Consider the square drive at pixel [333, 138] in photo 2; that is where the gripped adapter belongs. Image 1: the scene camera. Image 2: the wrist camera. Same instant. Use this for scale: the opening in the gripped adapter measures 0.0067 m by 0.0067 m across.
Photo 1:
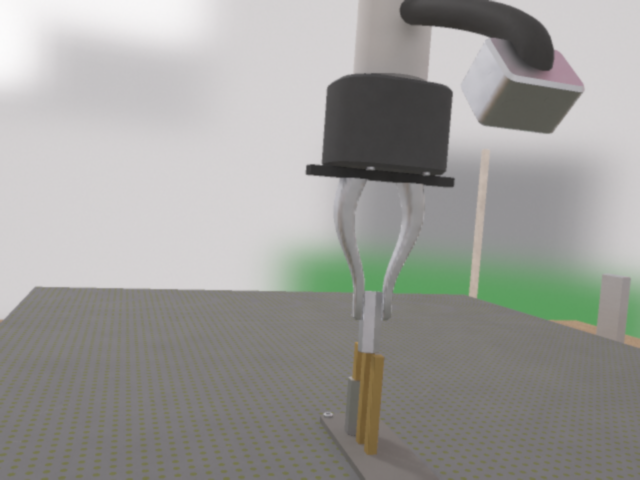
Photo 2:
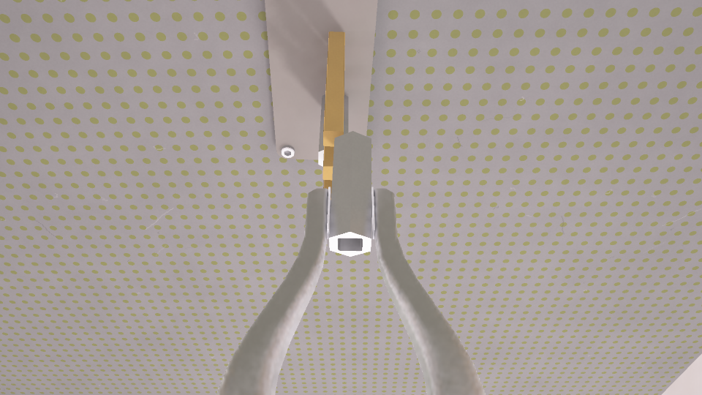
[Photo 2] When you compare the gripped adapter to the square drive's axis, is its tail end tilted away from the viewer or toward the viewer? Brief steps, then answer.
If it were straight, the gripped adapter would be seen about 41° from end-on
It's seen about 48° from end-on
Its tail end leans 48 - 41 = 7° away from the viewer, so its leading end points toward the viewer
Answer: away
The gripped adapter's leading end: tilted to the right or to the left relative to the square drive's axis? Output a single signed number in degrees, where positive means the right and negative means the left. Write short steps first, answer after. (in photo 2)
Leading end at (352, 144)
30 mm back along its center line: (350, 225)
If it were straight, that would be at (353, 216)
The difference has a component of 2.2 px to the left
At about 3.61 px/mm, that's 2.2 / 3.61 = 0.6 mm
Its tail end leans asin(0.6 / 30) = 1° that way, so its leading end points to the right
Answer: 1
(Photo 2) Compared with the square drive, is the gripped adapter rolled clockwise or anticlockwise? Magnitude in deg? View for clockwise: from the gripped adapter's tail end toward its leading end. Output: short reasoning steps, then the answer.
Across its leading end, its midline runs from (334, 144) to (371, 144)
Matched to the square drive, that would run from (334, 143) to (371, 145)
So it's rolled about 2° anticlockwise
Answer: 2 degrees anticlockwise
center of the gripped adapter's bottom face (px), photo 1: (368, 351)
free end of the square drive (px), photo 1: (377, 355)
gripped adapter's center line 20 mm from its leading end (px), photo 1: (370, 318)
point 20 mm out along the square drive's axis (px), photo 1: (380, 323)
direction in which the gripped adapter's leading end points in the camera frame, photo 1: [-0.05, 1.00, -0.07]
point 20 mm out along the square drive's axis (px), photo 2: (331, 183)
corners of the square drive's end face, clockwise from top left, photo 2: (323, 130), (343, 131), (343, 146), (323, 146)
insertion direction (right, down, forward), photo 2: [0.00, -0.73, 0.69]
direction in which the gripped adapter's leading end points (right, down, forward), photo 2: [0.02, -0.81, 0.59]
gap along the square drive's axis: 2.4 mm
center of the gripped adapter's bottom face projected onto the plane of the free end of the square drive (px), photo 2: (352, 139)
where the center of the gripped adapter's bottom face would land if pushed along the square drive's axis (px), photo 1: (368, 355)
